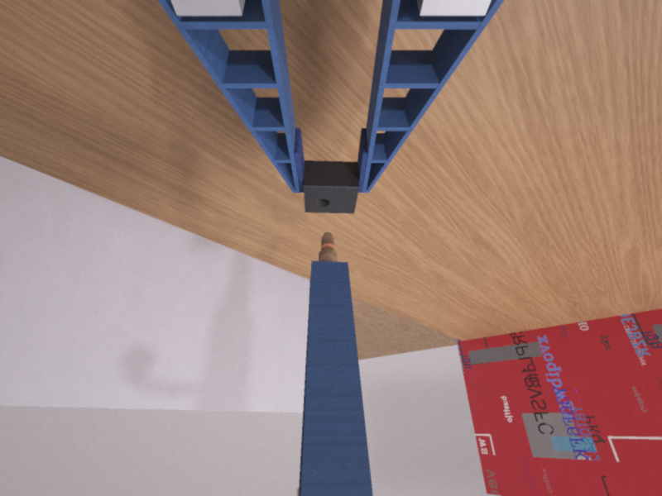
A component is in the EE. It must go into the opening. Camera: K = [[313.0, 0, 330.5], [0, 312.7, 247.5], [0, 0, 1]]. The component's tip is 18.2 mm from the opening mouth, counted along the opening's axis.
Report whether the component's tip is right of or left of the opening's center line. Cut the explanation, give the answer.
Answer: Right

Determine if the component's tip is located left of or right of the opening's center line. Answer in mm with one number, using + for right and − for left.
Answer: +2

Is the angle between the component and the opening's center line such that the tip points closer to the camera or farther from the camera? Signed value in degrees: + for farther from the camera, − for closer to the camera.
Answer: +5

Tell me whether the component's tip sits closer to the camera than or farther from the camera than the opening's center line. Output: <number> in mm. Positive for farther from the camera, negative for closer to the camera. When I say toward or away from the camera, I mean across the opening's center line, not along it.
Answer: 0
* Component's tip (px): (327, 234)
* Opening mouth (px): (323, 202)
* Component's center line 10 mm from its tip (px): (327, 252)
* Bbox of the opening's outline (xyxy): [316, 199, 329, 206]
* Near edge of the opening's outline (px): (323, 199)
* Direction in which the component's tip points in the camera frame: [-0.01, -0.85, 0.53]
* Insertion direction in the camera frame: [0.00, -0.89, 0.46]
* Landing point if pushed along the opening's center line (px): (327, 203)
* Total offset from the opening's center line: 2 mm
